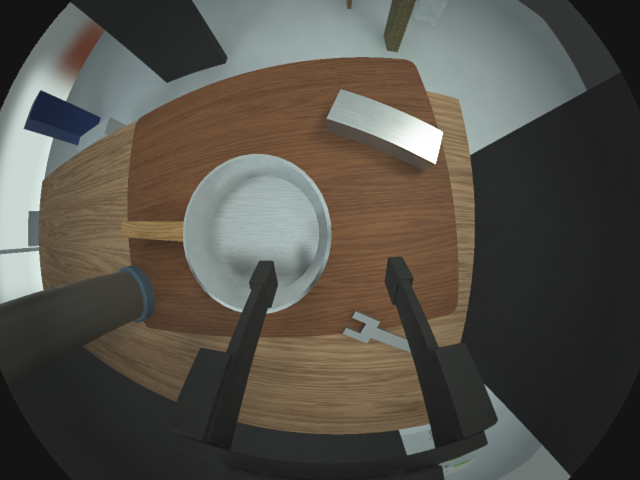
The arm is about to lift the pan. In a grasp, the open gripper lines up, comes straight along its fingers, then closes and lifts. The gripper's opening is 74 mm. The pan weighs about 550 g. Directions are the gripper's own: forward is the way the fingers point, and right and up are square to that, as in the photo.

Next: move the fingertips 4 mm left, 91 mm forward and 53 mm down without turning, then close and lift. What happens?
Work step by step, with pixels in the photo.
Open fingertips: (295, 265) and (359, 263)
Their height above the table: -11 mm
Way in: a finger hits the pan at (279, 309).
Answer: A finger hits the pan on the way in.
